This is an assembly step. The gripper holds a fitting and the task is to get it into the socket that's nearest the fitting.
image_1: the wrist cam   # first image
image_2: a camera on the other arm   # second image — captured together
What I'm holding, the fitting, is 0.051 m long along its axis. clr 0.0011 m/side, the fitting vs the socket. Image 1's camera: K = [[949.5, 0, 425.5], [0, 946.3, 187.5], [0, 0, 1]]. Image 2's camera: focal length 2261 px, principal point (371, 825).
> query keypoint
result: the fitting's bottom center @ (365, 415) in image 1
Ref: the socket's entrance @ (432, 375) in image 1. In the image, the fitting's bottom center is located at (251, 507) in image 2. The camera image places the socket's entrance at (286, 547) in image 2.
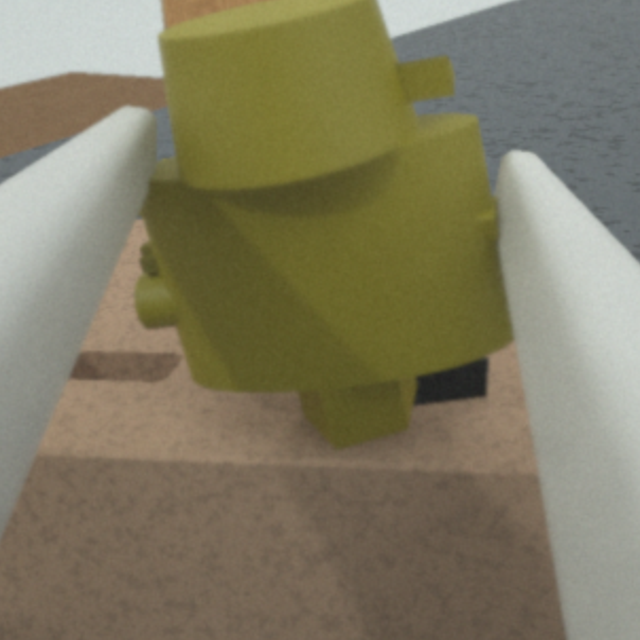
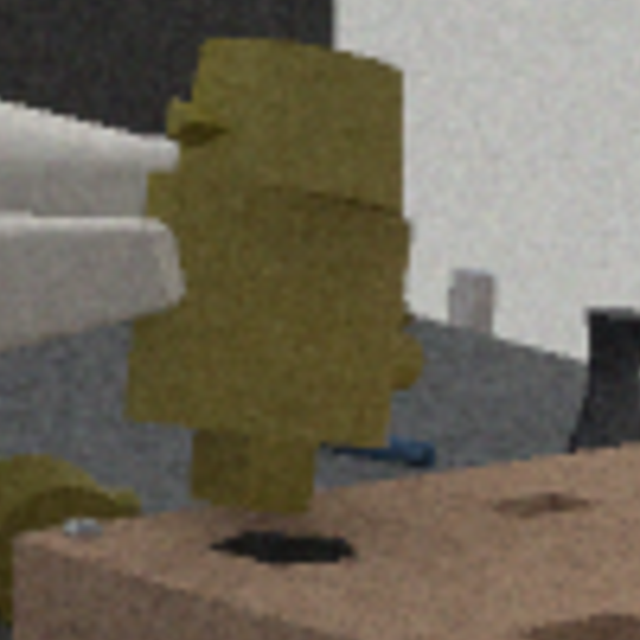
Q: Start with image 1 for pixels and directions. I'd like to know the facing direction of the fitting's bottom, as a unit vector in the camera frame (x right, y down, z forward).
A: [0.19, 0.93, 0.32]

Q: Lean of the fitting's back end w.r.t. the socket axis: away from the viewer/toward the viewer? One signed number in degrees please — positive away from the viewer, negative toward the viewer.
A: -2

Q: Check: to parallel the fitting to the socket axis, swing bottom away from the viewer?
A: No

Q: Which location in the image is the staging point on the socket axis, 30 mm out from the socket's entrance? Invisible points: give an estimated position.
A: (428, 165)

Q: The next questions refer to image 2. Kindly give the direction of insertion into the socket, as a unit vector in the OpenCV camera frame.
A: [-0.06, 0.94, 0.33]

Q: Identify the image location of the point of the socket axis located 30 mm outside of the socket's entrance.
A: (298, 274)

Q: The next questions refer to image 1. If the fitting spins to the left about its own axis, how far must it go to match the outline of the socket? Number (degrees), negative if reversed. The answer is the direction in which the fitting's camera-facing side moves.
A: 0

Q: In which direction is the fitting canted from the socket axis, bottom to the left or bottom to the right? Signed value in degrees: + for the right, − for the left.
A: 10

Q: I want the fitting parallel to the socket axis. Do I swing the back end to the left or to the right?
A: Right

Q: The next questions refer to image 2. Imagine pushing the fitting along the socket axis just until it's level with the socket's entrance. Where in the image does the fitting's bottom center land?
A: (250, 518)

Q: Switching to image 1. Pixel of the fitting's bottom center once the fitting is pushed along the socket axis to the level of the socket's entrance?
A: (365, 424)

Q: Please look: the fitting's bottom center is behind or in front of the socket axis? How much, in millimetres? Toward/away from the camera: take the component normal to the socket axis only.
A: 12 mm in front

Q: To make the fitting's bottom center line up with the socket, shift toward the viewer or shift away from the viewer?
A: Away

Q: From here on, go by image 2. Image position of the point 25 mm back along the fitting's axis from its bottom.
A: (276, 291)

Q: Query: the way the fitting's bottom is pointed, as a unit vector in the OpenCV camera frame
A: [-0.13, 0.97, 0.18]

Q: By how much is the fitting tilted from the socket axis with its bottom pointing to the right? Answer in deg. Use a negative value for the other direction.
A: -4
